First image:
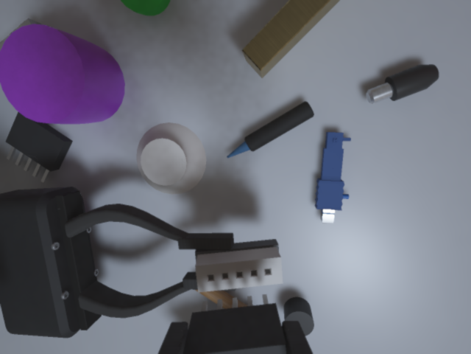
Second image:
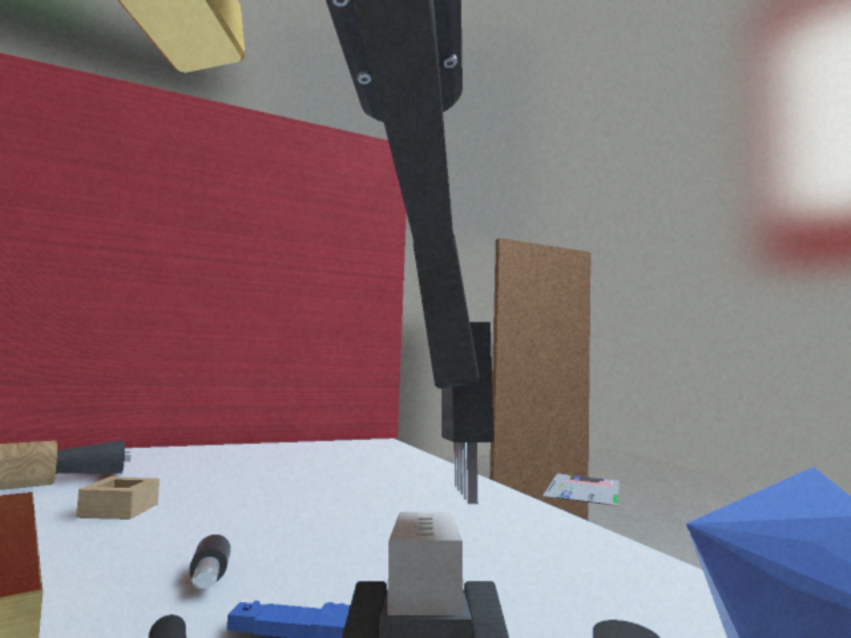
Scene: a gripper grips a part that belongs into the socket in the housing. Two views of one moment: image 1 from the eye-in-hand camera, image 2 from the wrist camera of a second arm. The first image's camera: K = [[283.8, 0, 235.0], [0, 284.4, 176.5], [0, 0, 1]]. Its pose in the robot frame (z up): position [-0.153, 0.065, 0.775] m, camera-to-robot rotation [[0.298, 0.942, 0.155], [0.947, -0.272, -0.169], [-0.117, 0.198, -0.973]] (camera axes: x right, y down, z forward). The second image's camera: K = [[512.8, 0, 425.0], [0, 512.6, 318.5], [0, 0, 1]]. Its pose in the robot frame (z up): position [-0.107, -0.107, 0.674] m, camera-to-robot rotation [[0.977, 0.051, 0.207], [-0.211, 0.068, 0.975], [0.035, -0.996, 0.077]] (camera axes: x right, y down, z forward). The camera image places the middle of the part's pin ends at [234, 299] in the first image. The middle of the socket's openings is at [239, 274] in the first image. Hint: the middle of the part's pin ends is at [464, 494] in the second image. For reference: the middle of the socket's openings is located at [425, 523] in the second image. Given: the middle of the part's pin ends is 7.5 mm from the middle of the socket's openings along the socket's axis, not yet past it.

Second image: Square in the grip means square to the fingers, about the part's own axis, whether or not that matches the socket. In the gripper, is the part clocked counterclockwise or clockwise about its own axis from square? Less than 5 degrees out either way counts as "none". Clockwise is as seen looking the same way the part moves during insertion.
counterclockwise
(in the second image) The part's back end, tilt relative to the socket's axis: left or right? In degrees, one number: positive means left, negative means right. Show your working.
Leading end at [464, 494]
20 mm back along its center line: [463, 414]
If it were straight, that would be at [463, 414]
The difference has a component of 0.1 px right
At about 3.81 px/mm, that's 0.1 / 3.81 = 0.0 mm
Its back end leans asin(0.0 / 20) = 0° that way
Answer: 0
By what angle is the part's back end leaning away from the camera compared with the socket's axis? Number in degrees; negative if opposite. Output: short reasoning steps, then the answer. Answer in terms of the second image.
If it were straight, the part would be seen about 85° from end-on
It's seen about 83° from end-on
Its back end leans 85 - 83 = 2° toward the camera, so its leading end points away from the camera
Answer: -2
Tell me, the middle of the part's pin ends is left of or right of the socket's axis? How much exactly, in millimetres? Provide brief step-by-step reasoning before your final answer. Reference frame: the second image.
Leading end at [464, 494], socket at [425, 523]
Gap along the axis ≈ 7.5 mm
Pushed straight in, it lands at [465, 525]
Its miss has a component of 39.7 px right
Scale that way ≈ 3.93 px/mm
Offset = 39.7 / 3.93 = 10.1 mm
Answer: 10.1 mm right
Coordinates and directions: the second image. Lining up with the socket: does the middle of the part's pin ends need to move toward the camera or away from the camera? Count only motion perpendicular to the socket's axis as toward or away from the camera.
away
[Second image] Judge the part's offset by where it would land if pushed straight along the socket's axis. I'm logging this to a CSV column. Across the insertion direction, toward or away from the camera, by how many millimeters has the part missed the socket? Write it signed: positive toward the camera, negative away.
3.4
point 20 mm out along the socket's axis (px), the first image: [241, 294]
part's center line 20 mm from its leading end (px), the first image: [235, 324]
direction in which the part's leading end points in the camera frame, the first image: [-0.01, -0.15, 0.99]
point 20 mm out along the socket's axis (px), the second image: [425, 443]
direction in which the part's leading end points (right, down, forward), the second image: [0.00, 0.98, -0.20]
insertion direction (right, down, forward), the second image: [0.00, 0.97, -0.24]
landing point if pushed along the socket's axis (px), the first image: [234, 292]
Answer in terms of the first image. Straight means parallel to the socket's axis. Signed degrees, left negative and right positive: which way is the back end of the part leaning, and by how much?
-2°
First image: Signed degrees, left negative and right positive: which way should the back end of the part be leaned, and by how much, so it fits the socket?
+2°
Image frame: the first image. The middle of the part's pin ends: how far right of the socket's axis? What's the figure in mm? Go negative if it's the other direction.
-3.7
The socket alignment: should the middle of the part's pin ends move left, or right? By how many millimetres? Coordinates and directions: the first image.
3.7 mm right
